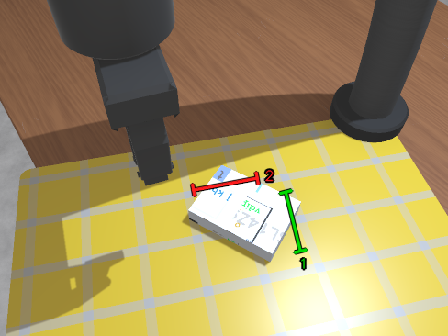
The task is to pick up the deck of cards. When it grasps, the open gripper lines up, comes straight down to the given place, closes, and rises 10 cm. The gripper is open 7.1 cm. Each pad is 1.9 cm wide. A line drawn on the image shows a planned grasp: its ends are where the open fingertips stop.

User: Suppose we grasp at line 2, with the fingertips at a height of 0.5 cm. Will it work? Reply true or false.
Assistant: false
